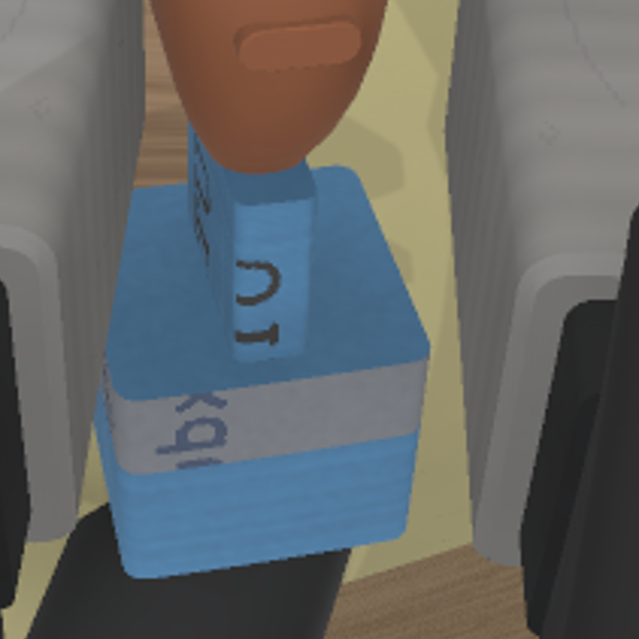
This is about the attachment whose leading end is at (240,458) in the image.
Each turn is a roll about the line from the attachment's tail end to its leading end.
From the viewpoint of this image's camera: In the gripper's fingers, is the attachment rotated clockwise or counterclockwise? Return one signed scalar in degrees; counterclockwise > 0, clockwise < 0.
15
